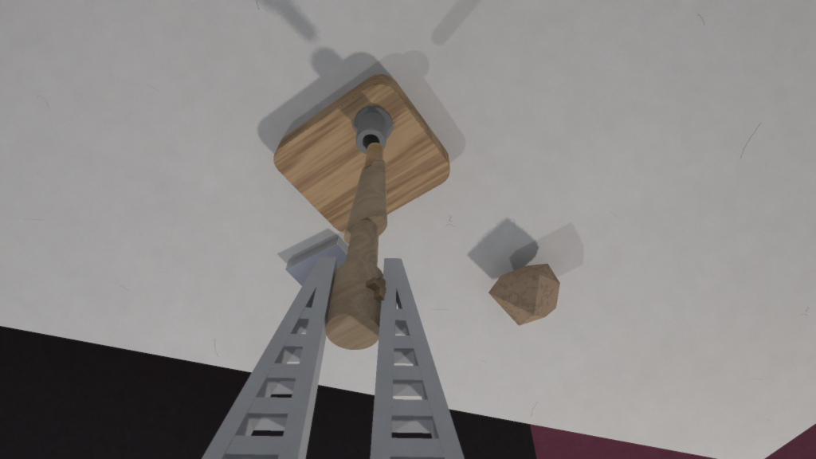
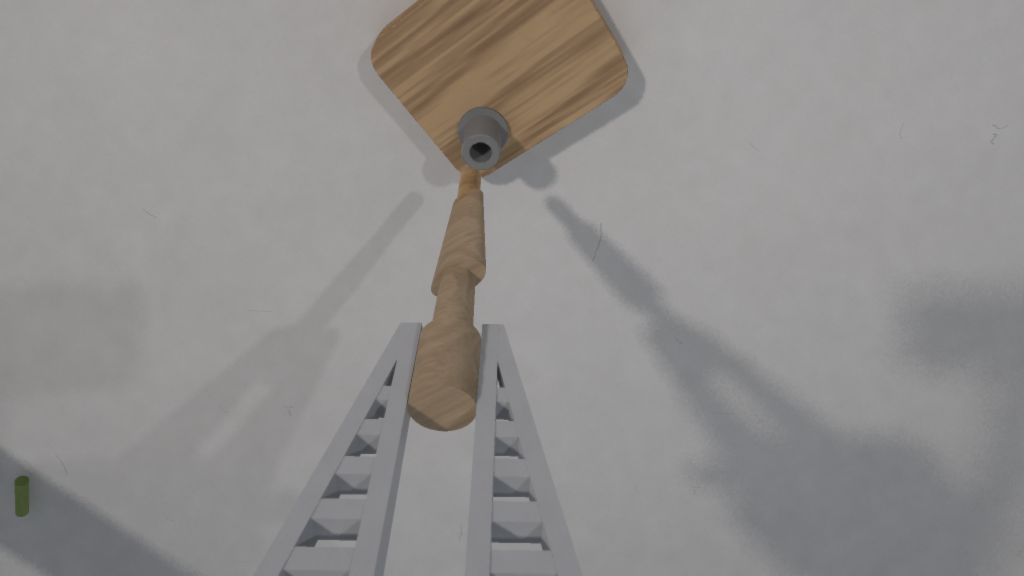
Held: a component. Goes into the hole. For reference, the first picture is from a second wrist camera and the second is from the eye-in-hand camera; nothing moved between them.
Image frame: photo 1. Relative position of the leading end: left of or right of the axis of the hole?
Right
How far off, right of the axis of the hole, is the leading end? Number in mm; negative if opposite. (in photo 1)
2.0
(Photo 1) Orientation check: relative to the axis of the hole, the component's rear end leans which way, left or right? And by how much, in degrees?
0.0 degrees
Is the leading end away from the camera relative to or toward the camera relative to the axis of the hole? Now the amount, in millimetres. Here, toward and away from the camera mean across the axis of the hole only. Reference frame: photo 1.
Toward, 2.6 mm
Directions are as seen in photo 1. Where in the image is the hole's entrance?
(370, 142)
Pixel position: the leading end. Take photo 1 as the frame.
(375, 149)
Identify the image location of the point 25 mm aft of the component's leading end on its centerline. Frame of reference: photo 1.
(370, 188)
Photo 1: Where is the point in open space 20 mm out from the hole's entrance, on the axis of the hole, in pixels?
(366, 170)
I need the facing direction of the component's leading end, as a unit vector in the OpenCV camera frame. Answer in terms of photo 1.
[0.01, -0.61, 0.79]
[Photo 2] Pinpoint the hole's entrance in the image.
(480, 153)
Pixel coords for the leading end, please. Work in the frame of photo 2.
(470, 176)
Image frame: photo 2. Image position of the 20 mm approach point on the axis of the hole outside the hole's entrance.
(477, 188)
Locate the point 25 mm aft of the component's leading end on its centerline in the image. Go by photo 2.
(464, 225)
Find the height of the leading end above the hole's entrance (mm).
9.7 mm
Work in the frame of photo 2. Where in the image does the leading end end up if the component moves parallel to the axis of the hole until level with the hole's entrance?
(472, 160)
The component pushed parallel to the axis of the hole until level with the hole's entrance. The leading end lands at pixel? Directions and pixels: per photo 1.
(377, 136)
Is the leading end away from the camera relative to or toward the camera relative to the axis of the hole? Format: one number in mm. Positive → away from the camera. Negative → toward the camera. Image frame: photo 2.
2.5
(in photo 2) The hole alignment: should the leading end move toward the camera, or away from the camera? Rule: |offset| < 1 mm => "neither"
Toward
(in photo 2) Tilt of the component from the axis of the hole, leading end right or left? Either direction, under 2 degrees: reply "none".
none
